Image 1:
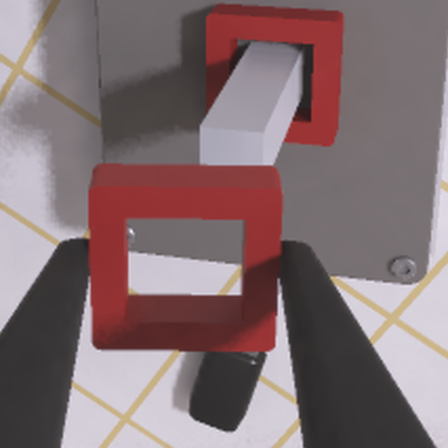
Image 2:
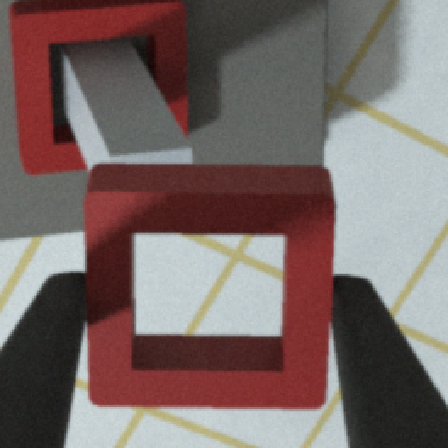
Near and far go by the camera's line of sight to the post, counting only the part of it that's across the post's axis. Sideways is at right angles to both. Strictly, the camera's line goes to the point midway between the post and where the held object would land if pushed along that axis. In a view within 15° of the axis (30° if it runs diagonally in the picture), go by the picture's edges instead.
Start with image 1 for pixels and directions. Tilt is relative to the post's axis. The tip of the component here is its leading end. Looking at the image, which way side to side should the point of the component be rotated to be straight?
Right
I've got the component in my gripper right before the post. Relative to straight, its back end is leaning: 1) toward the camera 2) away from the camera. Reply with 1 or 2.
1
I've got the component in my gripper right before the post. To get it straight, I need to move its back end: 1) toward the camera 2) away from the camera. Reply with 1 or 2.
2
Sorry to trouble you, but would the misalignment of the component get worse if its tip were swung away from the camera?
Yes
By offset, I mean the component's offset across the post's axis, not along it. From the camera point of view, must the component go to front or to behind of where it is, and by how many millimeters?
To front, 2.5 mm
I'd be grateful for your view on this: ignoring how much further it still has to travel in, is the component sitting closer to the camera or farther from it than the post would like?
farther
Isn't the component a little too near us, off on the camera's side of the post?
No
